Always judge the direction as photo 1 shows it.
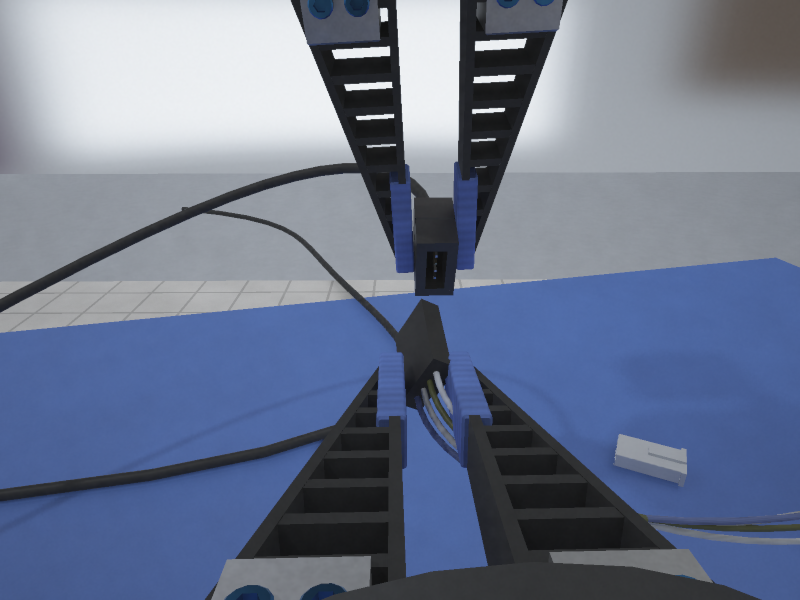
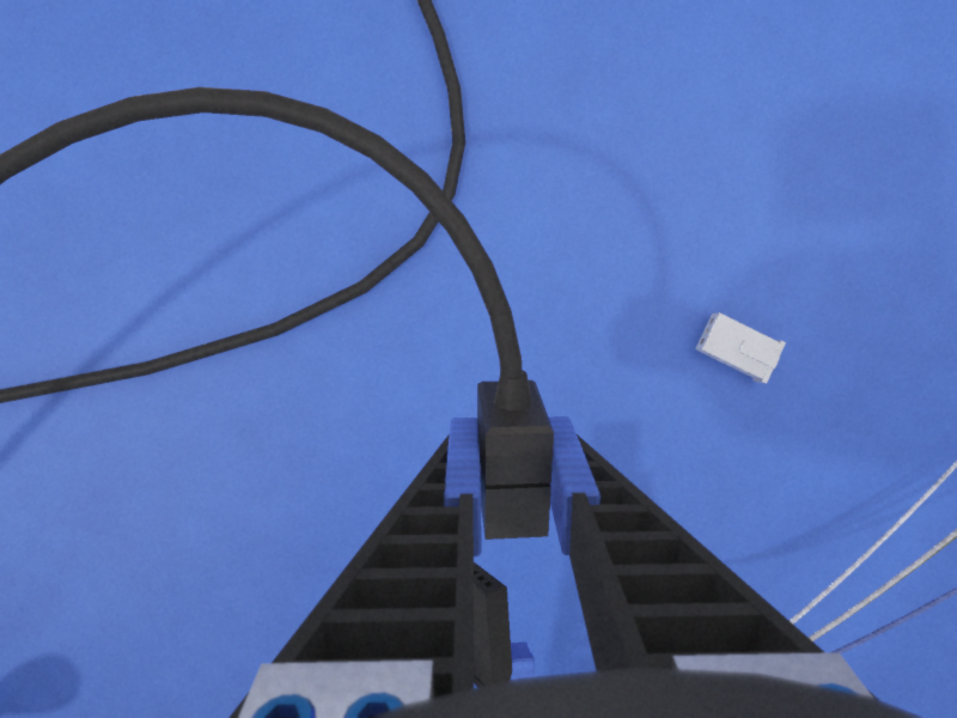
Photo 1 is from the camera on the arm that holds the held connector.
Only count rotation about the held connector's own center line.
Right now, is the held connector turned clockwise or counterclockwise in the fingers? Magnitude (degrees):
Clockwise, 29°

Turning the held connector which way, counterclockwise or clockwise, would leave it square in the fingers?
Counterclockwise
